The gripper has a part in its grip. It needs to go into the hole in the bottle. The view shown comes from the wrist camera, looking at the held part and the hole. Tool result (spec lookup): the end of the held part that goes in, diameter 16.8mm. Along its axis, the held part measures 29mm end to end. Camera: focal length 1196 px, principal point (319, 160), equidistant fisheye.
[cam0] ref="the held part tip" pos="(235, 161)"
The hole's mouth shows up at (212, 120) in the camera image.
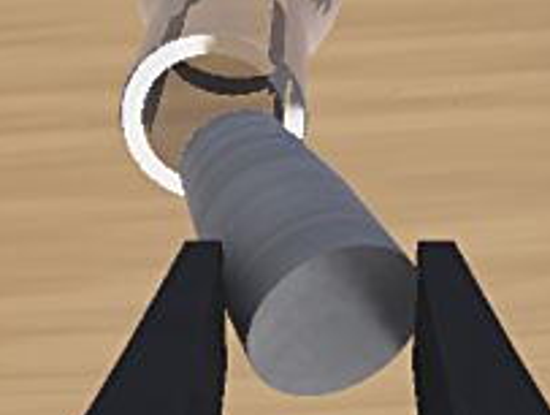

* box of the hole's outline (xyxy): [141, 53, 284, 183]

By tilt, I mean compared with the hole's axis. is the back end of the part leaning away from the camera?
yes

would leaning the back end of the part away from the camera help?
no
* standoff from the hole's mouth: 11.3 mm
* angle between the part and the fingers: 25 deg

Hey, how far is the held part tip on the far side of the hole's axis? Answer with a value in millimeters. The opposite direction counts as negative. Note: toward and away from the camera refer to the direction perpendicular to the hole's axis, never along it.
-0.8

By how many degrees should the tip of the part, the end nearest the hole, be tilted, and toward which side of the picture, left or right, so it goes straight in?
23° to the right

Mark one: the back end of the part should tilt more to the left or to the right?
left
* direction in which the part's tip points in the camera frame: [-0.38, -0.52, 0.77]

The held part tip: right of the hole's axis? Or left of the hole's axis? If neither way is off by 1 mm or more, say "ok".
right

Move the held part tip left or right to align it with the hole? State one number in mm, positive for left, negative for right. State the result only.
3.4
